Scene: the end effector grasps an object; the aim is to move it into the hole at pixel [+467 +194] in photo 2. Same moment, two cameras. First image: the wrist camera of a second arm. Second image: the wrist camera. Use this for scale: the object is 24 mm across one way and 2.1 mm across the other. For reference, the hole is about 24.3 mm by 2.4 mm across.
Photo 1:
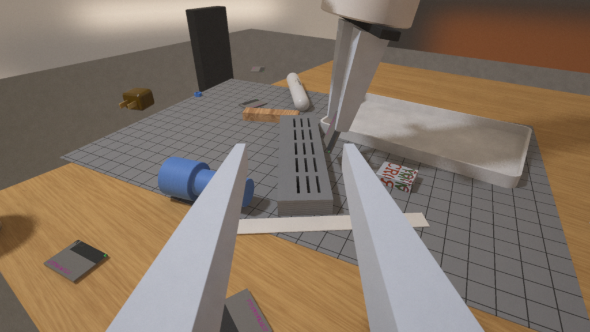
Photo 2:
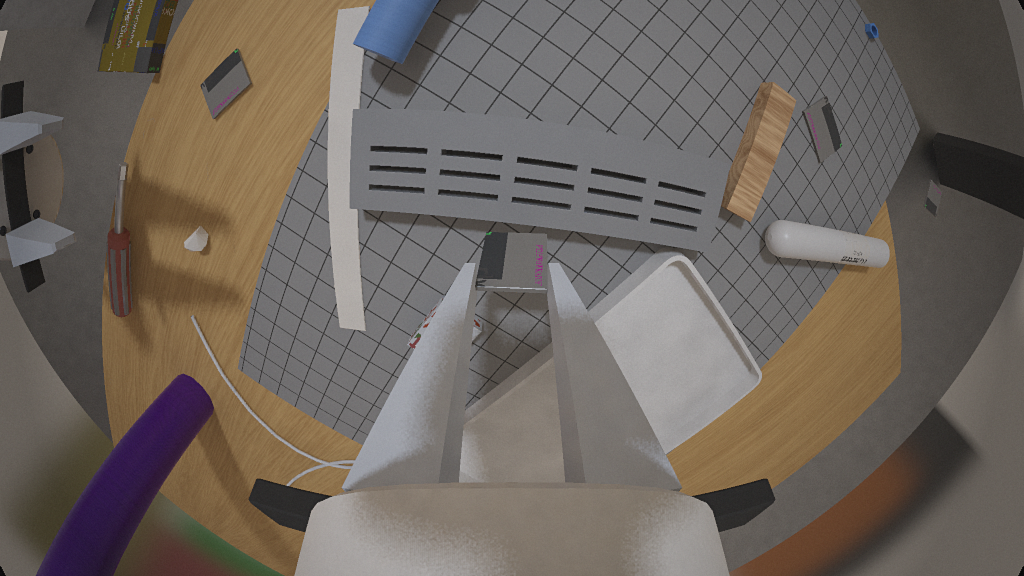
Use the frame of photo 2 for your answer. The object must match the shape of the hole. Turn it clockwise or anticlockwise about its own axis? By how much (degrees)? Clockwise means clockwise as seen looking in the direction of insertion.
7.1° clockwise

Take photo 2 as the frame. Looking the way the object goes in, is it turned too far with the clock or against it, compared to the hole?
Against it

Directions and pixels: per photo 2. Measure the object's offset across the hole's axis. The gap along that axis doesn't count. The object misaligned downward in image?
Yes

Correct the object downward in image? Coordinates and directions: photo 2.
No

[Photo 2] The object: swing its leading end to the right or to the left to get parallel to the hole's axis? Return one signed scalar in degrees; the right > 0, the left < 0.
-4.4

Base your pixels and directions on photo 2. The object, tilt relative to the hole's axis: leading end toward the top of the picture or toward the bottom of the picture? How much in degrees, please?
18.4° up

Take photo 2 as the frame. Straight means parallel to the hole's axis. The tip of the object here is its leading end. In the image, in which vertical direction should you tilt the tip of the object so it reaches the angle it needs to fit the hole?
Down
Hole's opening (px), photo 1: (315, 164)
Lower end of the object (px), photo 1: (326, 146)
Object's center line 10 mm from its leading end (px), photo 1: (330, 137)
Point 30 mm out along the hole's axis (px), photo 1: (316, 134)
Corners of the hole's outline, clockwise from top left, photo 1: (312, 157), (315, 157), (317, 171), (314, 171)
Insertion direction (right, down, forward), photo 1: [0.01, 0.85, 0.53]
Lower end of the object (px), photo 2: (516, 234)
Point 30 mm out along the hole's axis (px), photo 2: (457, 211)
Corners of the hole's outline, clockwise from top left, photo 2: (438, 189), (498, 195), (497, 201), (437, 195)
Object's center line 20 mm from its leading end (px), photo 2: (513, 266)
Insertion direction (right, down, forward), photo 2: [-0.01, -0.42, 0.91]
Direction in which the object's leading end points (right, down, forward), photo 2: [0.07, -0.68, 0.73]
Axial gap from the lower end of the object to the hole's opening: 6 mm
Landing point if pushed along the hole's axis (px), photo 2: (516, 230)
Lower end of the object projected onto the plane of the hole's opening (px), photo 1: (326, 152)
